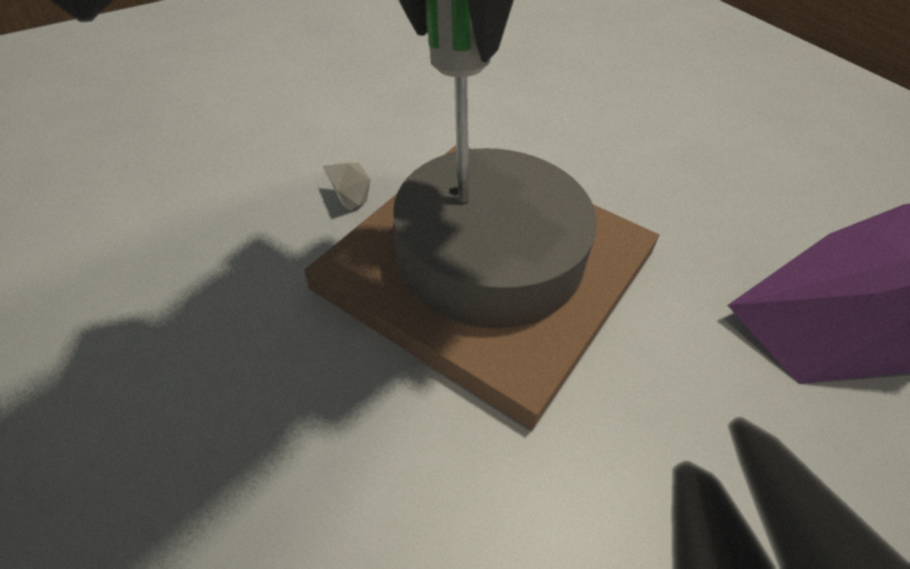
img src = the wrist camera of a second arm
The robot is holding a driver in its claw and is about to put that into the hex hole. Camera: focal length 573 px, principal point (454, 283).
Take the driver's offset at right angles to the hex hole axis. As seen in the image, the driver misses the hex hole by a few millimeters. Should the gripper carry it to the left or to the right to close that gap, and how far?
To the left, 4 mm

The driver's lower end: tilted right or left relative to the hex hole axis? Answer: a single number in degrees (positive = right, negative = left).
4

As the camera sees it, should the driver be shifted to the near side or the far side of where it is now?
the far side

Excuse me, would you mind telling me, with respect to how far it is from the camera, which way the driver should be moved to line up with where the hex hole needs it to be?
Farther from the camera

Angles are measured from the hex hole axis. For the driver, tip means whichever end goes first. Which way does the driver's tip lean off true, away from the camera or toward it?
Toward

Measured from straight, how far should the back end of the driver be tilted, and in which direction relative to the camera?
10°, toward the camera

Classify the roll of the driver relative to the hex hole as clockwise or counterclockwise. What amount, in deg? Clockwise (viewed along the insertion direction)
Can't tell exactly from this view: somewhere between 6 degrees clockwise and 25 degrees counterclockwise. I'd look again from closer, or from another side.

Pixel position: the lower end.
(463, 200)

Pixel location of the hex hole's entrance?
(454, 191)

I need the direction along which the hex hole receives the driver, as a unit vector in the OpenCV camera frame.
[-0.04, 0.65, 0.76]

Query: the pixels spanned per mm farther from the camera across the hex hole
1.5

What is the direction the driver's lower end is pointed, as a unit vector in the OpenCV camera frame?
[0.03, 0.77, 0.63]

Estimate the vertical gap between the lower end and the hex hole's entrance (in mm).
1 mm

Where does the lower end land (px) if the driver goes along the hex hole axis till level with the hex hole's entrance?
(463, 201)

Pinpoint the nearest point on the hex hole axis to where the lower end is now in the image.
(455, 190)
